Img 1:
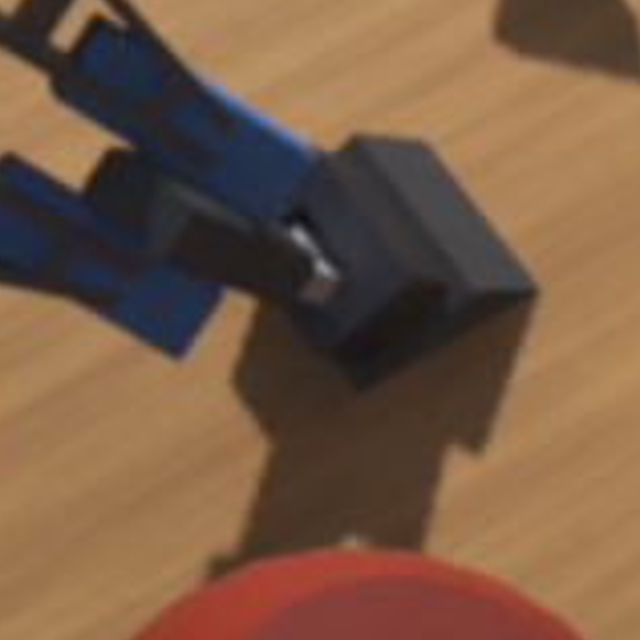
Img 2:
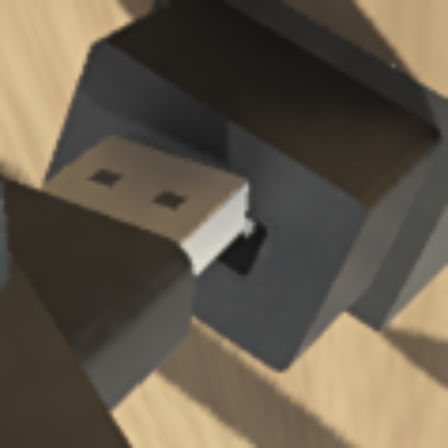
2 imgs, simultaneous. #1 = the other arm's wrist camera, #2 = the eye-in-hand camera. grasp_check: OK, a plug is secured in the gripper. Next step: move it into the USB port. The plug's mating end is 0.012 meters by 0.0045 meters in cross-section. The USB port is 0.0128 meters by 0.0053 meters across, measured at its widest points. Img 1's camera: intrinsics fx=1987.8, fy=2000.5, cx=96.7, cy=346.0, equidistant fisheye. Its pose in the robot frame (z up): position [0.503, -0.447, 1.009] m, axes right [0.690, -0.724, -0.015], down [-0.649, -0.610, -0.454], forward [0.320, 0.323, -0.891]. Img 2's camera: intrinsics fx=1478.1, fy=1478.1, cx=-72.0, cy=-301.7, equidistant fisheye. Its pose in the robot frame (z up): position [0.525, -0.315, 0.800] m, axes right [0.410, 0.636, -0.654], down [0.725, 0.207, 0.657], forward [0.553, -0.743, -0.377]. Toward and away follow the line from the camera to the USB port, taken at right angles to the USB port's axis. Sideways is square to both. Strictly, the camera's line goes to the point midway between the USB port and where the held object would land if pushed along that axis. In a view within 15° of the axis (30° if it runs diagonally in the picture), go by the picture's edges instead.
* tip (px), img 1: (301, 268)
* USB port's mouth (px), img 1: (313, 249)
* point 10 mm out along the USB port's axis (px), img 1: (280, 239)
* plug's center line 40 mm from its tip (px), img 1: (155, 207)
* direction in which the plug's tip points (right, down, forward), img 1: [0.52, 0.15, 0.84]
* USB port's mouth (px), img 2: (190, 209)
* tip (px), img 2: (176, 180)
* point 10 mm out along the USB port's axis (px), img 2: (115, 264)
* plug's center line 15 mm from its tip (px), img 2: (61, 277)
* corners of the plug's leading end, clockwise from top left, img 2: (109, 131), (250, 178), (245, 229), (107, 181)
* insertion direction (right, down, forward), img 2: [0.65, -0.14, 0.74]
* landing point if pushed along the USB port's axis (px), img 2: (186, 173)
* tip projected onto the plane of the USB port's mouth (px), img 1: (305, 269)
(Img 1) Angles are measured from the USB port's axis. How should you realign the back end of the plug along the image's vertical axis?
Tilt it down
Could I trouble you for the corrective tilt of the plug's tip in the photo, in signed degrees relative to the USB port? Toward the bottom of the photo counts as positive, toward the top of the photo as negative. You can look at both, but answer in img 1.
-4°
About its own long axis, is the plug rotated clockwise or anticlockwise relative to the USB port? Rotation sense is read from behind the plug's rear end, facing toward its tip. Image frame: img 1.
anticlockwise
